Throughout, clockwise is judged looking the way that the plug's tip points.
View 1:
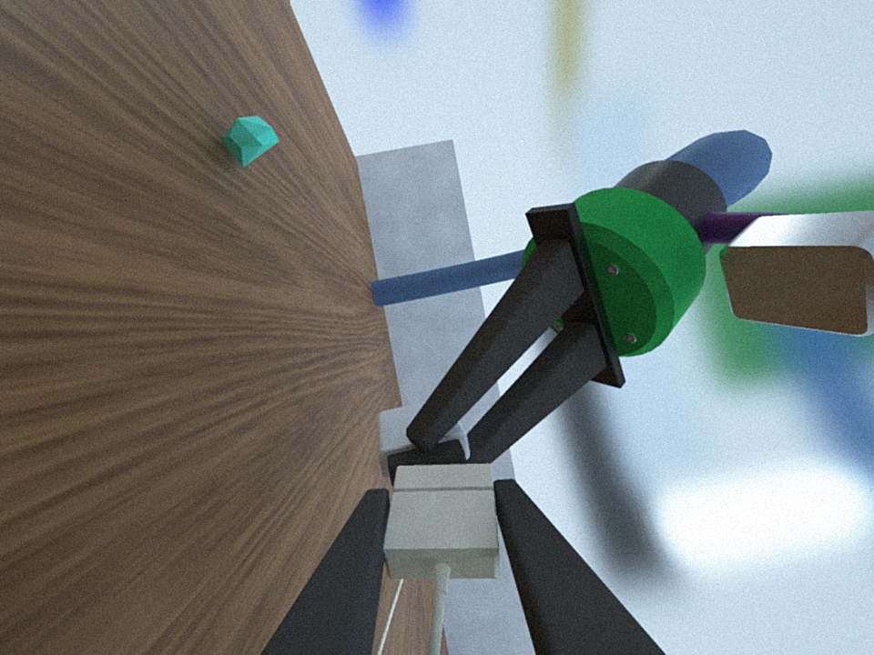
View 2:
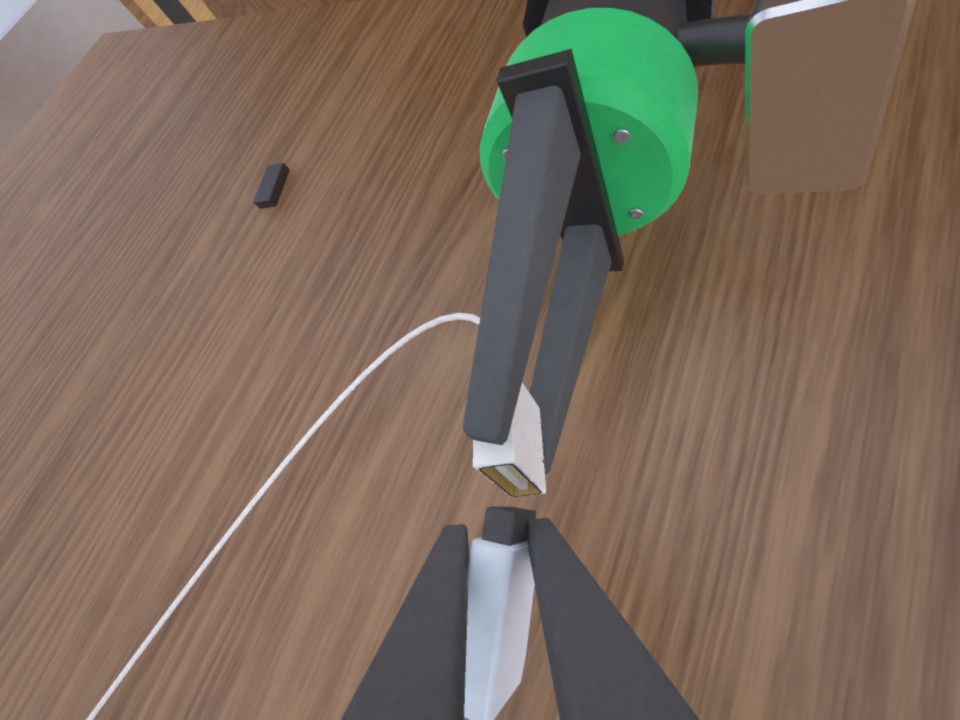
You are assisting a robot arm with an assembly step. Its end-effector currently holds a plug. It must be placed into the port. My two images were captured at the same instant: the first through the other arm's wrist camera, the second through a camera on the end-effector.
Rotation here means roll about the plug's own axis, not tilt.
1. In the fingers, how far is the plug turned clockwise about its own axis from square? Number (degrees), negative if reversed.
-18.1
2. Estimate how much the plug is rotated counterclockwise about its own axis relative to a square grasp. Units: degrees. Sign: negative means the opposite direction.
18.1
